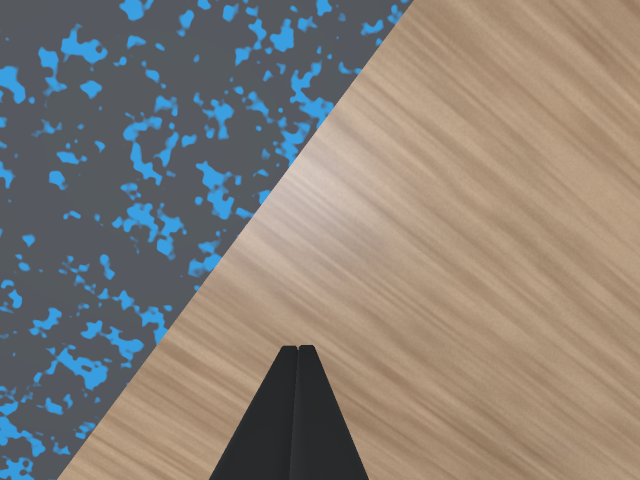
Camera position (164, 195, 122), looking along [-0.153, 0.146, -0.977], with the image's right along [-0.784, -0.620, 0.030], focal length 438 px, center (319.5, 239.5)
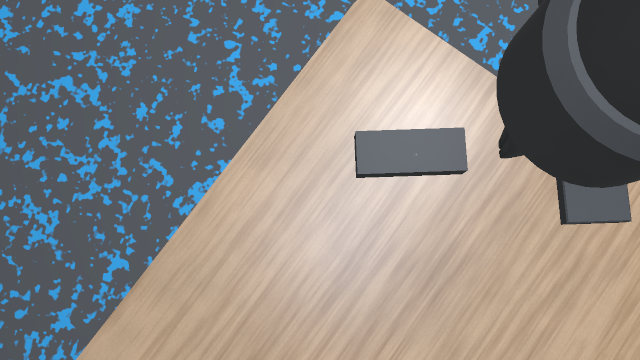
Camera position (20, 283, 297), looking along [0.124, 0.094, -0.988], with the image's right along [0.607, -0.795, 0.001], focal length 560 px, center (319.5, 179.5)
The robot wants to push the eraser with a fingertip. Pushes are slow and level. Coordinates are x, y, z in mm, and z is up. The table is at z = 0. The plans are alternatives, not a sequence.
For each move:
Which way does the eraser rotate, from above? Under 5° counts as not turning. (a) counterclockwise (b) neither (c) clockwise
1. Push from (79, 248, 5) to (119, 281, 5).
a
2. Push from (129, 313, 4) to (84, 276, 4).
a
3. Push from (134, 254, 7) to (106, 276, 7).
b
